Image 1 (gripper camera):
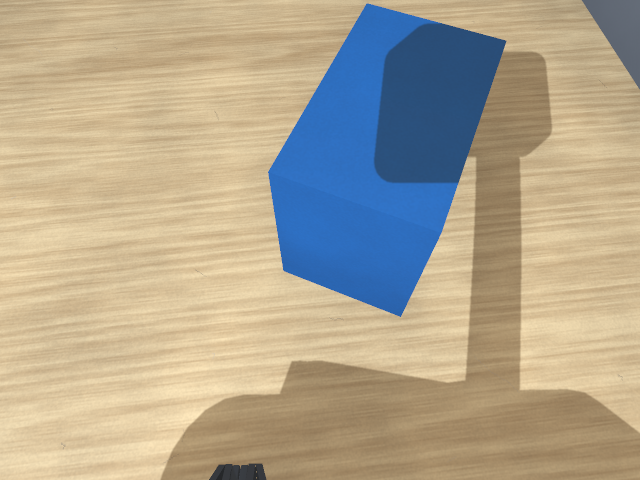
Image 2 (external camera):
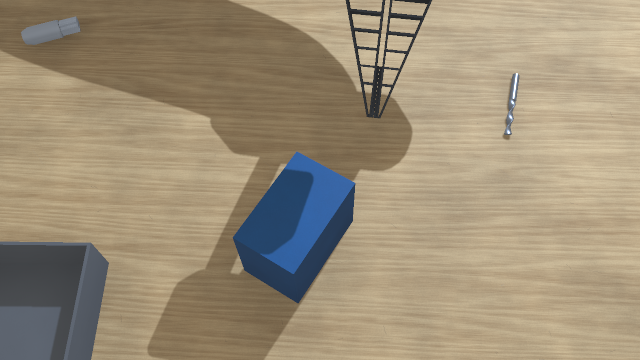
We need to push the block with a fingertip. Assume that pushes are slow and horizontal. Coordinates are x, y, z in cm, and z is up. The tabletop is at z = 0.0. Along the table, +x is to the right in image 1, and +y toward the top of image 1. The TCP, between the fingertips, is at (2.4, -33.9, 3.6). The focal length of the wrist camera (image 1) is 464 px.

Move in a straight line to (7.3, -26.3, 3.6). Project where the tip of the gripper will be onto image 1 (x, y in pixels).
(424, 200)

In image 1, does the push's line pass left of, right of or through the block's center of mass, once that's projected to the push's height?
Right of it

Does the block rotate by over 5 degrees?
Yes.
